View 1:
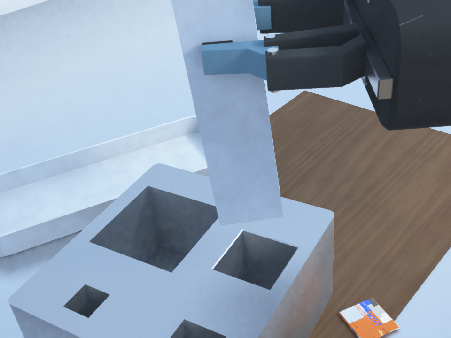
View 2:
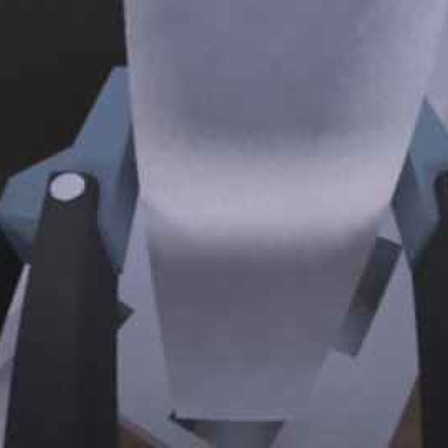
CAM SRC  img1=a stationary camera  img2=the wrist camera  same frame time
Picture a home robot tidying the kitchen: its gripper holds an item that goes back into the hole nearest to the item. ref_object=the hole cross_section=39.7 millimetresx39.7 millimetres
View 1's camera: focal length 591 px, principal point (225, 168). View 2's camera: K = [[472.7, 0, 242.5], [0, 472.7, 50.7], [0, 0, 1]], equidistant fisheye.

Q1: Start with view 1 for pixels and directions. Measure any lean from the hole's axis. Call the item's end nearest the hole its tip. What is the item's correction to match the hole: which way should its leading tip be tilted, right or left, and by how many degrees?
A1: Left, 5 degrees
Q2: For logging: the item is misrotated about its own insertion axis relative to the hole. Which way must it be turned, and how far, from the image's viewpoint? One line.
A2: clockwise 30 degrees
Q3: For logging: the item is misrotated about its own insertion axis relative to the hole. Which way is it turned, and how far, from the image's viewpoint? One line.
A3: counterclockwise 30 degrees
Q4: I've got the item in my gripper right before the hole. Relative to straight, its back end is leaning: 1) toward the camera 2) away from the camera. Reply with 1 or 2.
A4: 2
